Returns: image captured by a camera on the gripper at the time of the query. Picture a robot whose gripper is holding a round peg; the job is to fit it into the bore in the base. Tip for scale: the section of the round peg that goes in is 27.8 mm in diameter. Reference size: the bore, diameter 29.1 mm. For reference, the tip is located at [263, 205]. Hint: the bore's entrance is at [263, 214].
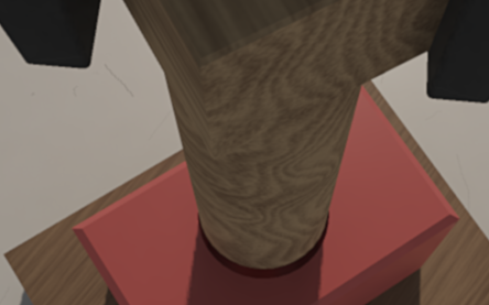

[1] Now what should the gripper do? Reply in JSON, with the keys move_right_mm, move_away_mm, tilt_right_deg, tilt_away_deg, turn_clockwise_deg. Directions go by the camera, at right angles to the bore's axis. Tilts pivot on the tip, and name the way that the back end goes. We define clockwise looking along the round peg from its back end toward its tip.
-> {"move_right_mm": 0.1, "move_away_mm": -0.4, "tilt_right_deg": 0, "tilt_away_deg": 0, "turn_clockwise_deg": 0}
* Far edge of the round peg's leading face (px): [264, 145]
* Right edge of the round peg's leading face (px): [327, 206]
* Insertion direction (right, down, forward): [-0.05, 0.26, 0.96]
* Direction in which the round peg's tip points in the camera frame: [-0.05, 0.26, 0.96]
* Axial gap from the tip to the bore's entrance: 0.0052 m
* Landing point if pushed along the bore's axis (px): [263, 212]
